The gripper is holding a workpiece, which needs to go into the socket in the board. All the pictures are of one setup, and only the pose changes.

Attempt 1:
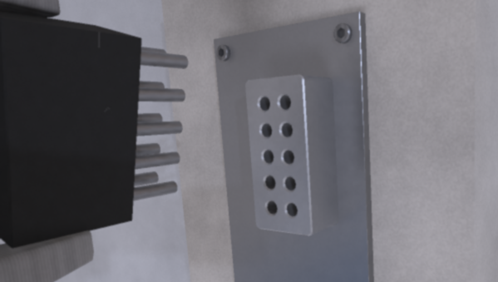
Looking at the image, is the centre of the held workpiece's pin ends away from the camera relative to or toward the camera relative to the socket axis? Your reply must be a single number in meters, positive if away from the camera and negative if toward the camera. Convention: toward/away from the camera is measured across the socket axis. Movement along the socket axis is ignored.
0.0099

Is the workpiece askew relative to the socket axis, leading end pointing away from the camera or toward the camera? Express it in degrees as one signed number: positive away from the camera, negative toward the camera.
0

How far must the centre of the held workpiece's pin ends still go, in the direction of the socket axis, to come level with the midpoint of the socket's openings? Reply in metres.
0.0281 m

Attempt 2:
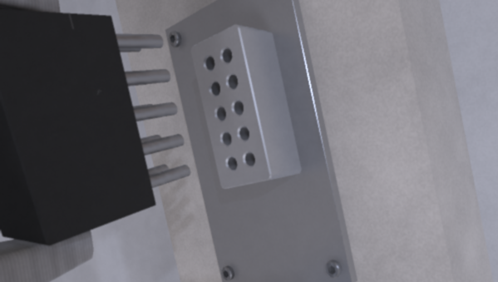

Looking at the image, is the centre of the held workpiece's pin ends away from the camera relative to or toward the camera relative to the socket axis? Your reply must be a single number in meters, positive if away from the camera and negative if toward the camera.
-0.0037

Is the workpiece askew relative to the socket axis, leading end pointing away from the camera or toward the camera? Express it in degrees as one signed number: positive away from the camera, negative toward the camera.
4

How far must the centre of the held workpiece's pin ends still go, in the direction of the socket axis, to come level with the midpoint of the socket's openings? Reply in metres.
0.0253 m

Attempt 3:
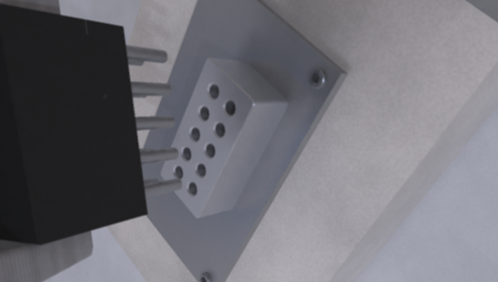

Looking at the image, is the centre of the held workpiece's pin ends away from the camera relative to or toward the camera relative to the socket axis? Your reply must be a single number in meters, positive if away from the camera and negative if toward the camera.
-0.0083

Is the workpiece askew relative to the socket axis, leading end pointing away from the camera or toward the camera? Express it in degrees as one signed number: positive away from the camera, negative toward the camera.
8

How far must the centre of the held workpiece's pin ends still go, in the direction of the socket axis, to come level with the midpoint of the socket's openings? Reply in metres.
0.0193 m

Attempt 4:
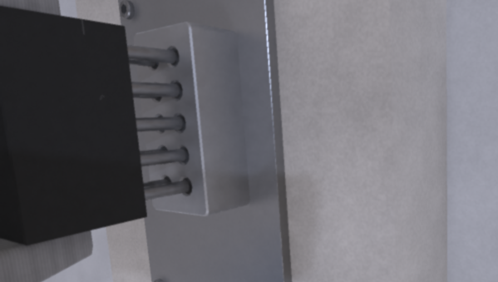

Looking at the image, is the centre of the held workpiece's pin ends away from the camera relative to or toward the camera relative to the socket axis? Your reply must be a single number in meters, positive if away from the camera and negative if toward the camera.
0.0000

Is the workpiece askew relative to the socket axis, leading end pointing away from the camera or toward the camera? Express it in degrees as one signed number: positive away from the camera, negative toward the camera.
0

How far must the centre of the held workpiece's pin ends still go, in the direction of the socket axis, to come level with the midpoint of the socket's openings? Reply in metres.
0.0001 m

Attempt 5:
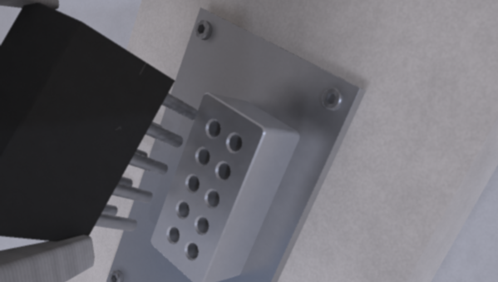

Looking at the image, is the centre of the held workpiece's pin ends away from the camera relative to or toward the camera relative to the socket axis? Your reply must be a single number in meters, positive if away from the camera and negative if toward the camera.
0.0109

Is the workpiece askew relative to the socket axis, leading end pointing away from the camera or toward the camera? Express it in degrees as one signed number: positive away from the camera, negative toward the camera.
9

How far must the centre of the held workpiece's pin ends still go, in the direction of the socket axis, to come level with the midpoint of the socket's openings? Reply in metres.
0.0061 m

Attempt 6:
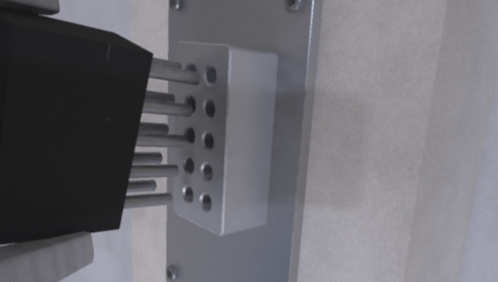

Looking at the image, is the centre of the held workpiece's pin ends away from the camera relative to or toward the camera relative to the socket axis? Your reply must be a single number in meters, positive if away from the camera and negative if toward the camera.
0.0045

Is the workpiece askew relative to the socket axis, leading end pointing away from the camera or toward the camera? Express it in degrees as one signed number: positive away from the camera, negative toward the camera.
2

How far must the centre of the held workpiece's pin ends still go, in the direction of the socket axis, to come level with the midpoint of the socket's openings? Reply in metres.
0.0040 m
